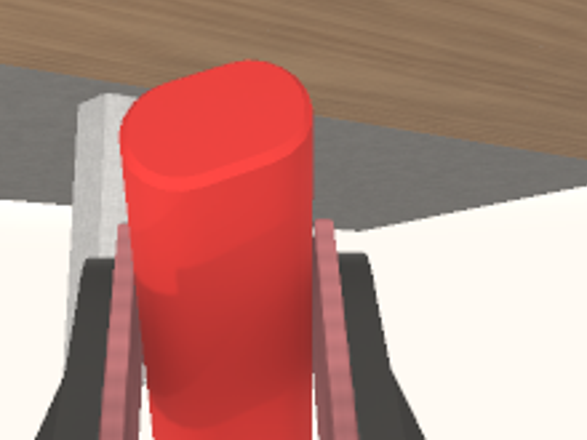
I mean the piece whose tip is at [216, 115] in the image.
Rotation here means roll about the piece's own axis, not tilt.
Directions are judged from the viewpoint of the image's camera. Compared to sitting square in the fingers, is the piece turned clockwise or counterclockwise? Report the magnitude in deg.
counterclockwise, 18.7°
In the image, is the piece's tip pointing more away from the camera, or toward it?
toward
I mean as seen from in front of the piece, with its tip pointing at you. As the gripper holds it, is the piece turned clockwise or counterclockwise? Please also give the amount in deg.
counterclockwise, 18.7°
